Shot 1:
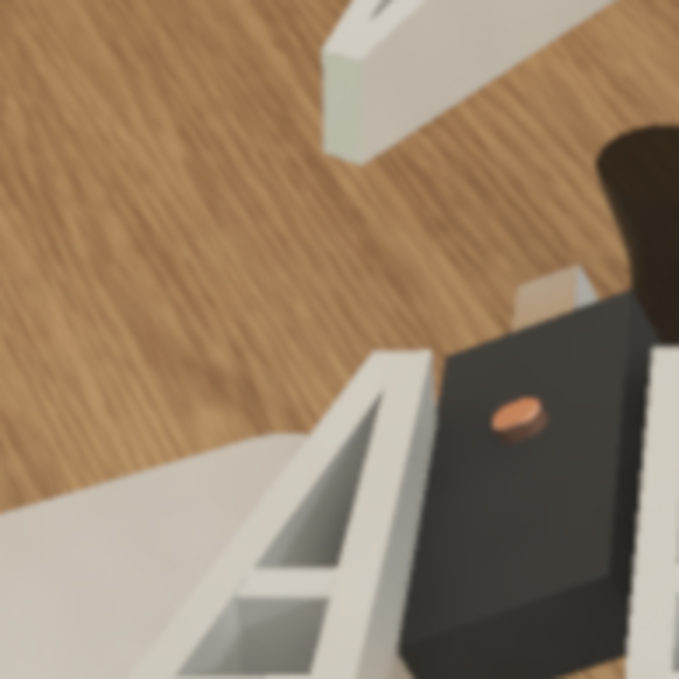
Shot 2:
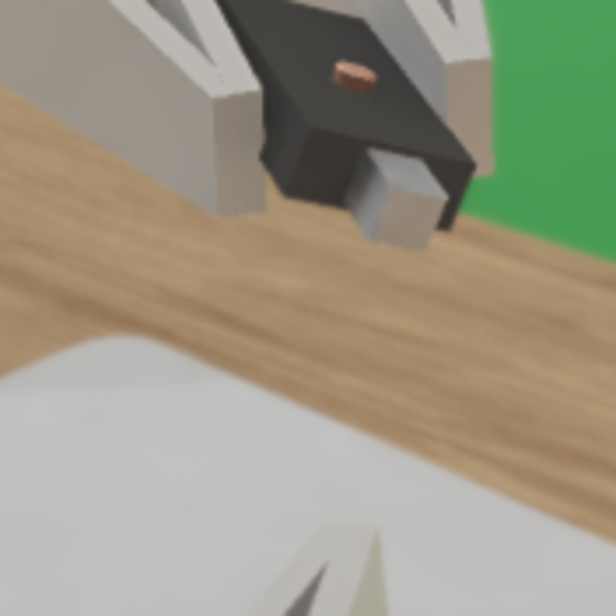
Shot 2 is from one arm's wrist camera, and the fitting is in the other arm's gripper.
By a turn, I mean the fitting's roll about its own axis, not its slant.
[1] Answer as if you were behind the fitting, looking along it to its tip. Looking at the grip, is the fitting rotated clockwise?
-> No
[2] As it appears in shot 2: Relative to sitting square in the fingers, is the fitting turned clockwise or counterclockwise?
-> Clockwise
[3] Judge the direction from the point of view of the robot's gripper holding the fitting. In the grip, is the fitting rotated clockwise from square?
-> No
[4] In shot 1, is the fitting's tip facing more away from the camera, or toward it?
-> Away
